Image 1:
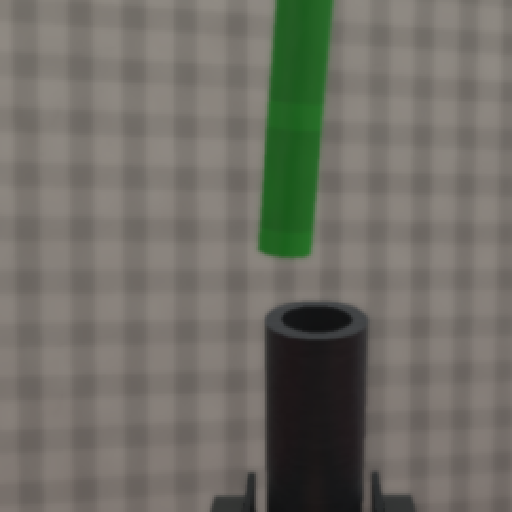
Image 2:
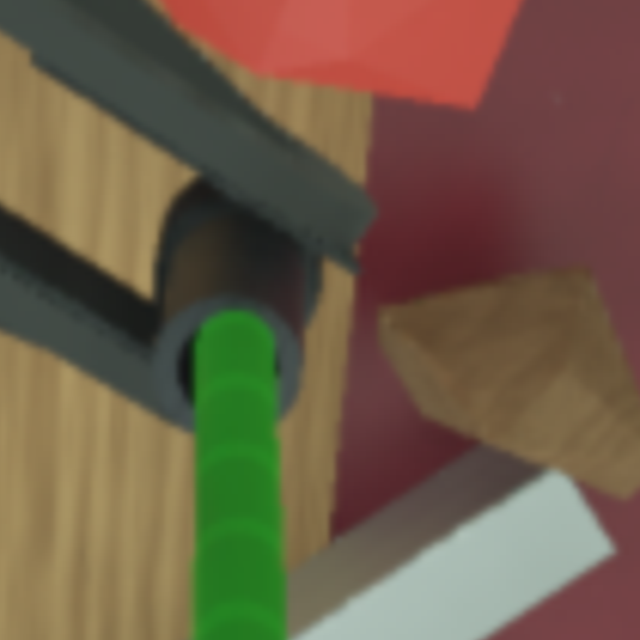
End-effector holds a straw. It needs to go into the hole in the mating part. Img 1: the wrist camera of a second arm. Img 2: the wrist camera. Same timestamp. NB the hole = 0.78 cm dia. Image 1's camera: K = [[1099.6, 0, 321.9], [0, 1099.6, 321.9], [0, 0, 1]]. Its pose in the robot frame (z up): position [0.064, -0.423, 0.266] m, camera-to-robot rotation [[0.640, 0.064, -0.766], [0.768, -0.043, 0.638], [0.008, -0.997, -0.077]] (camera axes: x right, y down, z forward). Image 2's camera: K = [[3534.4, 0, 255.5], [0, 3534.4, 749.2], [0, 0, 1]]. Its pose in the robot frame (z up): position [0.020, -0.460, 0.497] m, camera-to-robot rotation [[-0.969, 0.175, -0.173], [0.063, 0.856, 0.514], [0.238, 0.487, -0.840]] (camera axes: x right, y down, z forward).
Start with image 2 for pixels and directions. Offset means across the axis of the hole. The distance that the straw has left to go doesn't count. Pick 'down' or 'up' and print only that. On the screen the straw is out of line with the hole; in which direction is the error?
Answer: up
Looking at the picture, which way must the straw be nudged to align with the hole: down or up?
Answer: Down
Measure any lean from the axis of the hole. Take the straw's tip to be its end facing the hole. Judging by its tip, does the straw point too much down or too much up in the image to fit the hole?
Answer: up
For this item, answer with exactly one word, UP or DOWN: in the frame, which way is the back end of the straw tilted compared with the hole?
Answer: DOWN
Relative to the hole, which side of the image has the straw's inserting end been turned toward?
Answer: Left
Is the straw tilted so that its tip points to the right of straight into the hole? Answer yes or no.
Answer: no
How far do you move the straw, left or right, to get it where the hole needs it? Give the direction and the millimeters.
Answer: 0.7 mm left
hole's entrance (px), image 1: x=316, y=318
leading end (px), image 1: x=284, y=251
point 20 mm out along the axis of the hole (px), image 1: x=318, y=138
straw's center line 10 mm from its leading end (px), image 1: x=292, y=156
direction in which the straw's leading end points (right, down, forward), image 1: [-0.09, 0.95, 0.30]
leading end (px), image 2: x=235, y=347
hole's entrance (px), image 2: x=227, y=370
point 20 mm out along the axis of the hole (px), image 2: x=221, y=438
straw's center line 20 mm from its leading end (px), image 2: x=236, y=448
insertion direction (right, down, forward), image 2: [0.02, -0.34, 0.94]
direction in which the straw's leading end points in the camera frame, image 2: [-0.01, -0.44, 0.90]
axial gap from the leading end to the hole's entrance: 8.2 mm
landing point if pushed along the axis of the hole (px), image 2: x=237, y=322
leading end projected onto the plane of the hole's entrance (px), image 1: x=284, y=323
